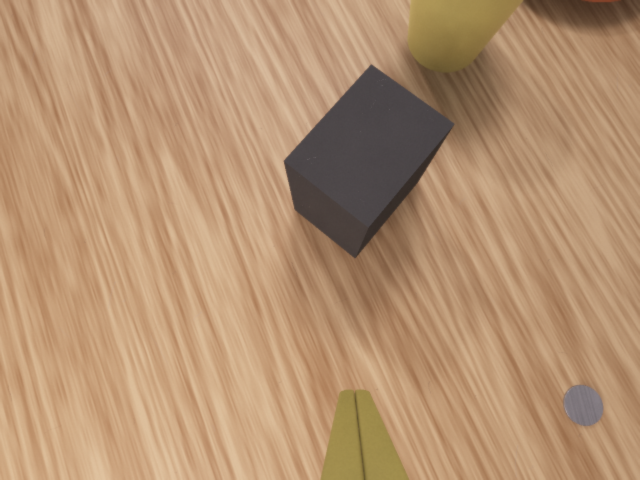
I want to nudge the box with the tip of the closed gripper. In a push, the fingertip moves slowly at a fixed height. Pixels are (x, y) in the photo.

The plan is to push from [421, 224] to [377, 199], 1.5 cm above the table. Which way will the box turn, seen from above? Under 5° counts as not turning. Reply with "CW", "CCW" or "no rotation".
no rotation
